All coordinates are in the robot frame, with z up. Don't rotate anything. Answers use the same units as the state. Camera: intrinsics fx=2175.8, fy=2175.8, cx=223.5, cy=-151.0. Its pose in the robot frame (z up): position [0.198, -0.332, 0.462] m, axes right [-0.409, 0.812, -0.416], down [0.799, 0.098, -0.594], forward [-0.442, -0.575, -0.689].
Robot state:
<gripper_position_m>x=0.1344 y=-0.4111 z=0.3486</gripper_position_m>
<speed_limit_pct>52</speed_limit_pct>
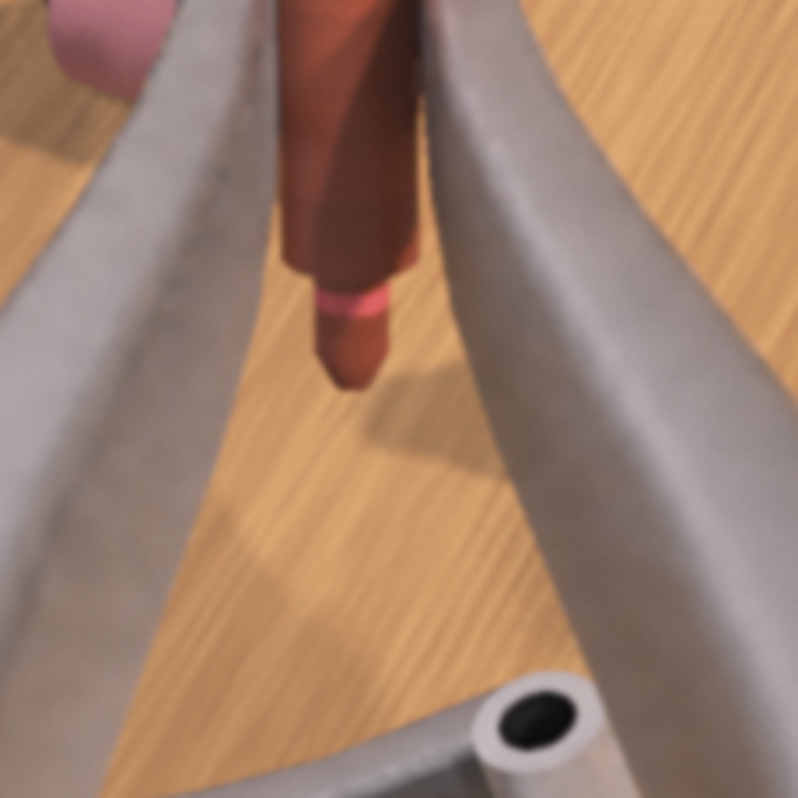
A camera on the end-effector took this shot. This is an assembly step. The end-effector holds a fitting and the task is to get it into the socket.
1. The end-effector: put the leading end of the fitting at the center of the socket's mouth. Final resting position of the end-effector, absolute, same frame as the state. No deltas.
x=0.1478 y=-0.3984 z=0.3290
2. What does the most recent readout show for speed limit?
52%
